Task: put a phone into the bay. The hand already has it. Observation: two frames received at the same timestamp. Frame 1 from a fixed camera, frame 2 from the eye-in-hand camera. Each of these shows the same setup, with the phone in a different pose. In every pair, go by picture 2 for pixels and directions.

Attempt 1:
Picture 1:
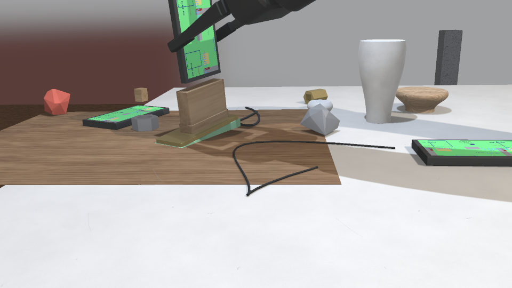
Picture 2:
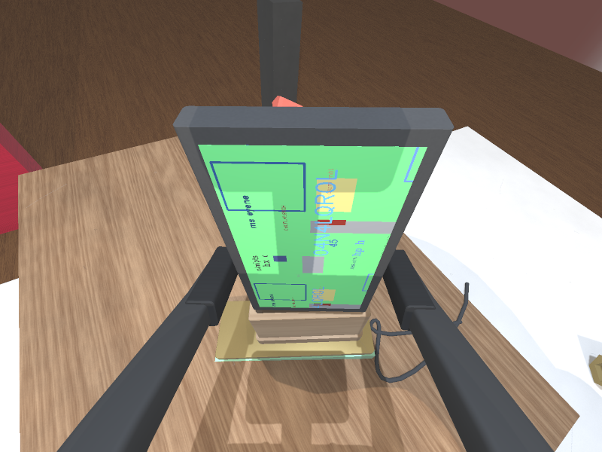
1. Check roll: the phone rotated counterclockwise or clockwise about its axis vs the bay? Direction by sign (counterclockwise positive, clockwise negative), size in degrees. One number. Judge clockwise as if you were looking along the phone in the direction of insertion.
-3

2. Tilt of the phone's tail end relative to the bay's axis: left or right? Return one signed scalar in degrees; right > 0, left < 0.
0

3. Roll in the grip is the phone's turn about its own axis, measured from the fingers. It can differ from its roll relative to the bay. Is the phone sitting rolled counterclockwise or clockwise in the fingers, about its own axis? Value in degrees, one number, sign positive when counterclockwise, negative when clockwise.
0

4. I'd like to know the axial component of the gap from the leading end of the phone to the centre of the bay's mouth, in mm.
10 mm

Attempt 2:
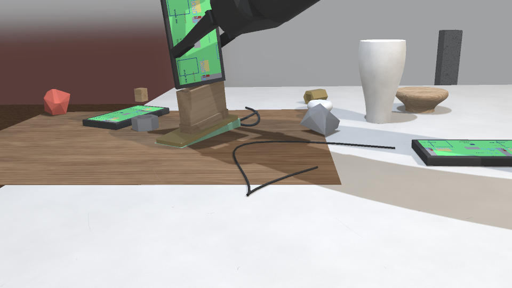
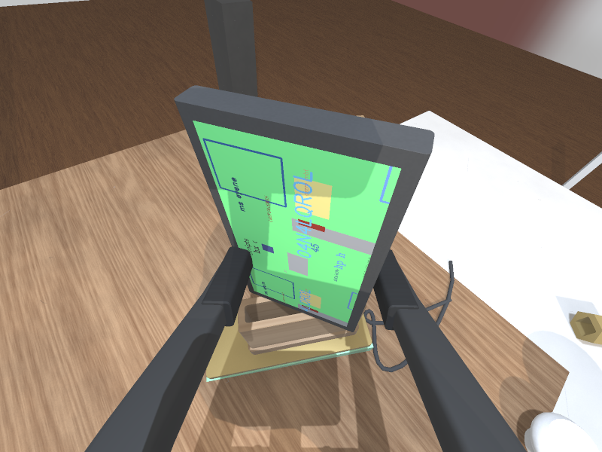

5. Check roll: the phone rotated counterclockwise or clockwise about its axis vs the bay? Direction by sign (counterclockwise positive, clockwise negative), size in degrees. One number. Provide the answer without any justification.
-32

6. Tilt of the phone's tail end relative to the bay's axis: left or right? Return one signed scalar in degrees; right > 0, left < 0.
0

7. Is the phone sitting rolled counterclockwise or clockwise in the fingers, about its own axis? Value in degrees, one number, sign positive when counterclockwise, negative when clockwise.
-20

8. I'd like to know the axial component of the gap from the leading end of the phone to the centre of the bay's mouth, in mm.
1 mm

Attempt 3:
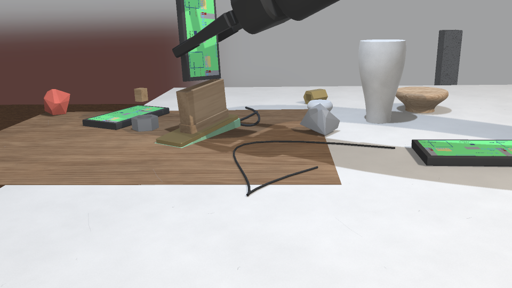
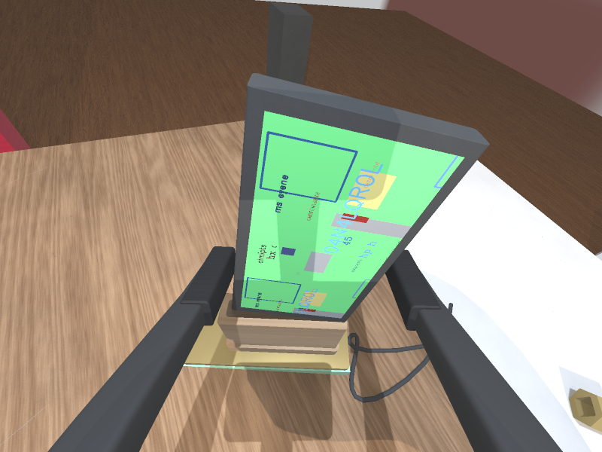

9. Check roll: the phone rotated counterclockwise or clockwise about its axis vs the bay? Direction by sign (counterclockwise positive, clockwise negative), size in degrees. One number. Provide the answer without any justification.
0

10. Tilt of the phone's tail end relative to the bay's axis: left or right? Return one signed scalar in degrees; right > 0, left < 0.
+10

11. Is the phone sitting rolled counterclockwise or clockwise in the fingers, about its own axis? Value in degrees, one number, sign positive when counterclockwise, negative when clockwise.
+1

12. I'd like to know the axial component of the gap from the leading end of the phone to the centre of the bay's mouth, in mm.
6 mm

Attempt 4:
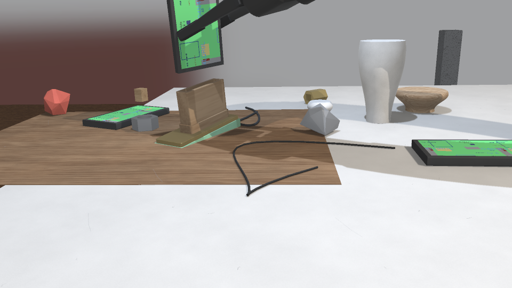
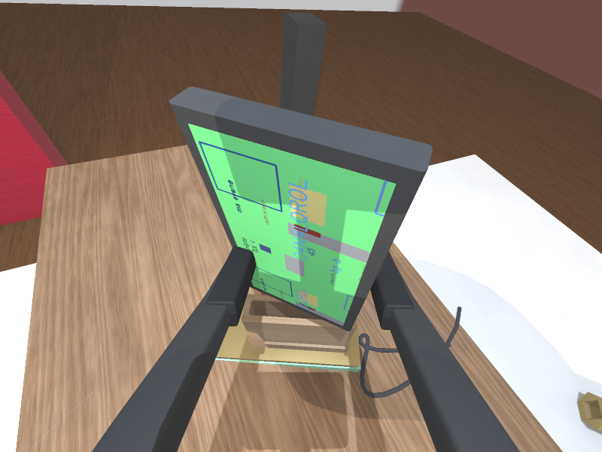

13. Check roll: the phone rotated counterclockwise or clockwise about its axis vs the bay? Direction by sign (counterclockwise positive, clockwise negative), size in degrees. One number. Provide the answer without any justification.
-21

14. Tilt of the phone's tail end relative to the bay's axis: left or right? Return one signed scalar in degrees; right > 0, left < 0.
-2

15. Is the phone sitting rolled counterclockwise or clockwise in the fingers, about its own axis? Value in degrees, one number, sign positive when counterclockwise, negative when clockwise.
-23

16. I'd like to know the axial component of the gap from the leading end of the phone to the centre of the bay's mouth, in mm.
22 mm

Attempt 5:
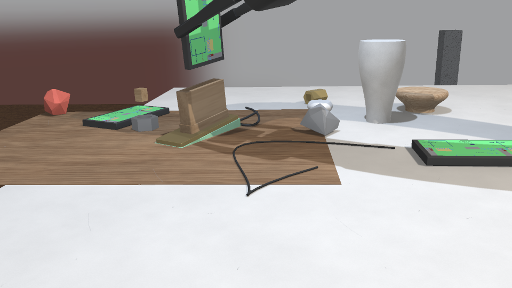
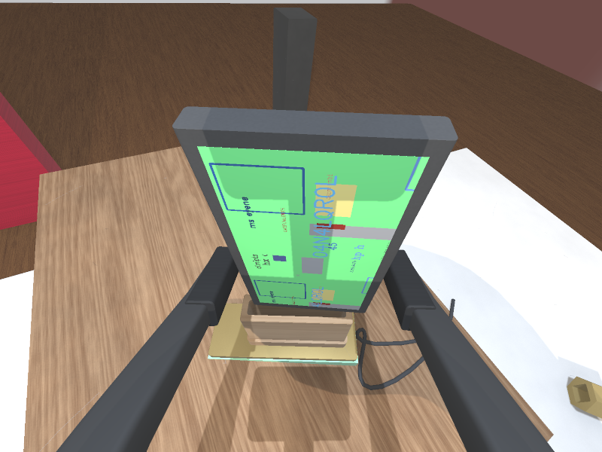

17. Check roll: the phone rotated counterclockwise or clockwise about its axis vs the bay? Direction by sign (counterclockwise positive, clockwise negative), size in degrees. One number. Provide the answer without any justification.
-3

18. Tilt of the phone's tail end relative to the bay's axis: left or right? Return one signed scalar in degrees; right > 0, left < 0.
-1

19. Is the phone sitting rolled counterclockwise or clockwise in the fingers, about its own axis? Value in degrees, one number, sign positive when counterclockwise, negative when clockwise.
-3

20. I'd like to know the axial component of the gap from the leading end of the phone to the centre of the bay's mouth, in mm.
26 mm
